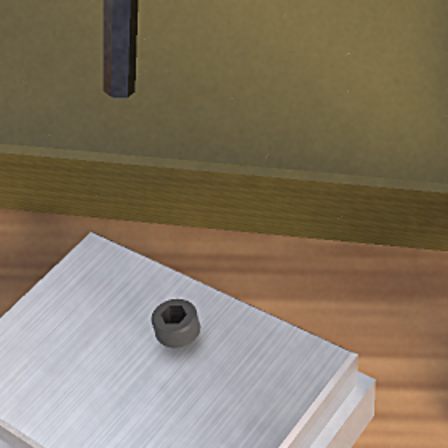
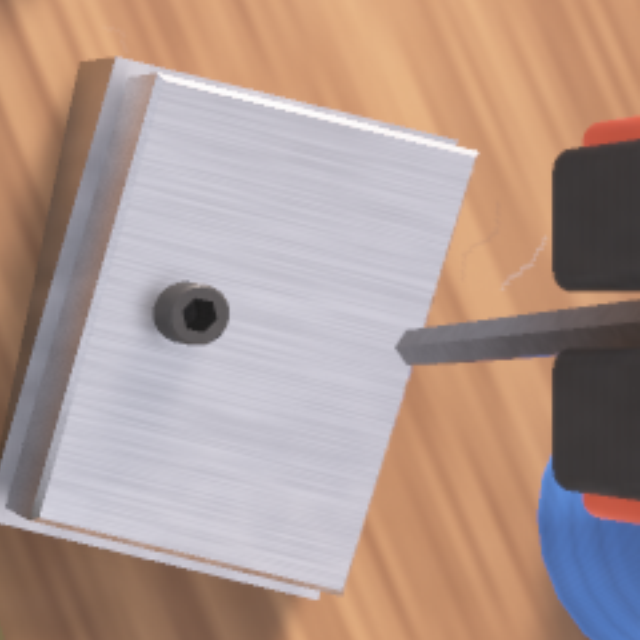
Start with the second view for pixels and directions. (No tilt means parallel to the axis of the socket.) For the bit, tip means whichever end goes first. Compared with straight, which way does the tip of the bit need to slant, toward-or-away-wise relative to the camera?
Toward the camera
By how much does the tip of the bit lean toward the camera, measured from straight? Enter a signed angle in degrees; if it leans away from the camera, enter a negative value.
-16°
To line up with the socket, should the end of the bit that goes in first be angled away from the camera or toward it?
toward
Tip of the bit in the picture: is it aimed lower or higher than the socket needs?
lower
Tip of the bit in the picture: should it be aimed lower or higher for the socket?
higher
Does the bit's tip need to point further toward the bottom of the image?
No
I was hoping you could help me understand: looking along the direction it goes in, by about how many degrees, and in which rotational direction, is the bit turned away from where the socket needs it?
14° counterclockwise
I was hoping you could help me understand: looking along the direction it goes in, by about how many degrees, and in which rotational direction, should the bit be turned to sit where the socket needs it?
14° clockwise
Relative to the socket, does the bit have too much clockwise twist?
No.
